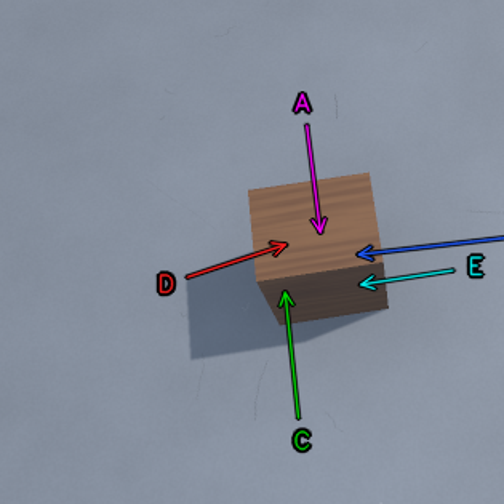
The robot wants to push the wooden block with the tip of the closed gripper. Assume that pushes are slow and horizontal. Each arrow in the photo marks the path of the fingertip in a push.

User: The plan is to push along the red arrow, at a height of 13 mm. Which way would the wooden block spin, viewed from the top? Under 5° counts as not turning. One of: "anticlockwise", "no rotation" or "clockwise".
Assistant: clockwise
